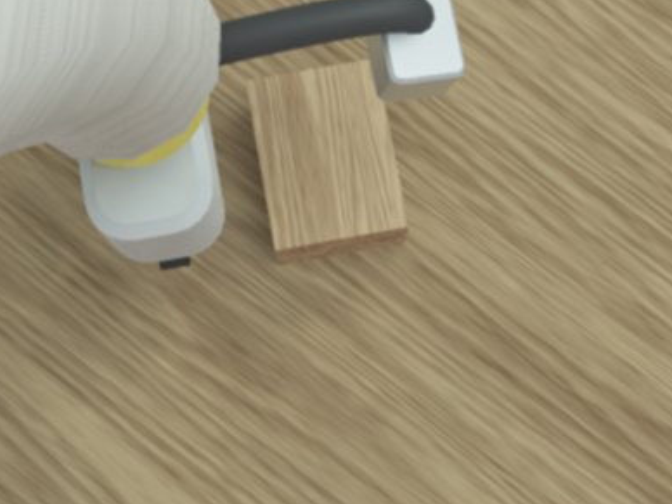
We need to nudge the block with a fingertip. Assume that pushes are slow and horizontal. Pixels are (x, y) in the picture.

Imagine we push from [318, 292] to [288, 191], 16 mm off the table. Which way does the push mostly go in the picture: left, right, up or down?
up

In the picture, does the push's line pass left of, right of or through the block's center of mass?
Left of it

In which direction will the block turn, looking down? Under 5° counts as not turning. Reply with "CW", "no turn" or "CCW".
CW
